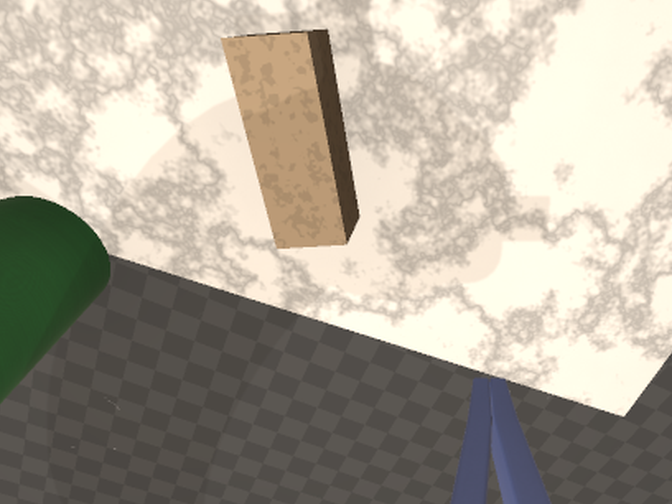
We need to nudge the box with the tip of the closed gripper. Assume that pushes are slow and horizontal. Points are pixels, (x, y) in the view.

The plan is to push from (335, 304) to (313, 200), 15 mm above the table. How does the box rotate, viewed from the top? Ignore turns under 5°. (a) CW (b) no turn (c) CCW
b

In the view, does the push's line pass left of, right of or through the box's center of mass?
Through it
